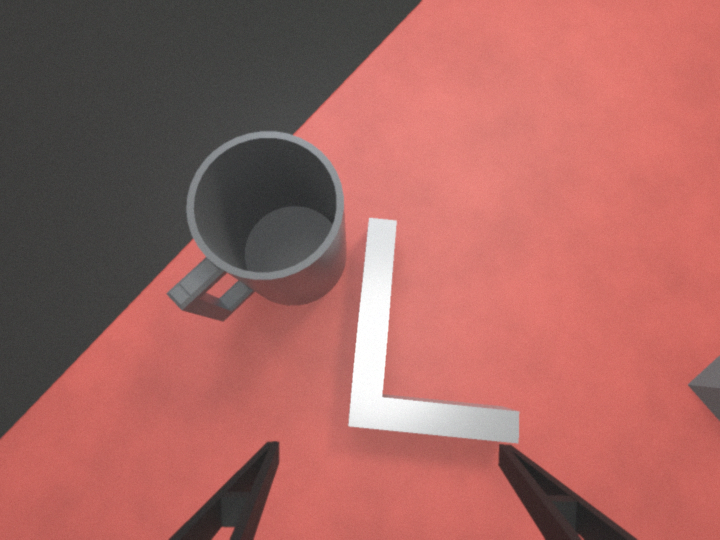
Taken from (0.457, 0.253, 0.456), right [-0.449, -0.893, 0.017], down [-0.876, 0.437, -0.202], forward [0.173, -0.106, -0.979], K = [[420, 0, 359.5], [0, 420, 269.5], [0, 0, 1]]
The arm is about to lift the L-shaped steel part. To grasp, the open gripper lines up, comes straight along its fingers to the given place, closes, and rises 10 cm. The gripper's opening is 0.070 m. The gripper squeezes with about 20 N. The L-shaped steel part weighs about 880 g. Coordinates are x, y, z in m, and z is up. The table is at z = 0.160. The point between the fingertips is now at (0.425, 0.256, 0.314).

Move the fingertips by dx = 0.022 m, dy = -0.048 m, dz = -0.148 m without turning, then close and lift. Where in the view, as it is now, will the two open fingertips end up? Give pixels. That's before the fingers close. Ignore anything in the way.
(366, 339) and (468, 340)

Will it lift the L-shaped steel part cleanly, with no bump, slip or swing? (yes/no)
no

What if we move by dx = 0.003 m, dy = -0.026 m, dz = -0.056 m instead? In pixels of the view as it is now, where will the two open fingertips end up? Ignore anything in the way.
(349, 390) and (501, 392)

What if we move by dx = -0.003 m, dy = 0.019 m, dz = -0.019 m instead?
(243, 473) and (440, 475)
